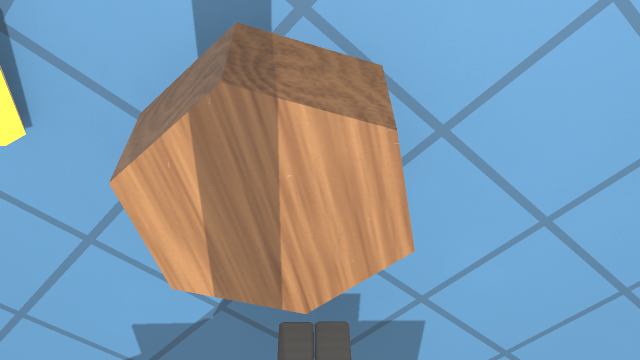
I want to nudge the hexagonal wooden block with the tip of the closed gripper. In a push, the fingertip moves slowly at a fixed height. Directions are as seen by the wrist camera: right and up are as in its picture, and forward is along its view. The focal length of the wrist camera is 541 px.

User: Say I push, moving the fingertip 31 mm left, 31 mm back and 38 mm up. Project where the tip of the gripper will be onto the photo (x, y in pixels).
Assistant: (164, 213)

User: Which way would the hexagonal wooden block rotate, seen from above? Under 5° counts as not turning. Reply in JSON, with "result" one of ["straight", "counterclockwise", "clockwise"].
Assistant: {"result": "clockwise"}

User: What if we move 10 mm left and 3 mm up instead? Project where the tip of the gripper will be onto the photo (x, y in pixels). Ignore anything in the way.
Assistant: (275, 337)

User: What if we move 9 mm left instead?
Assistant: (280, 349)
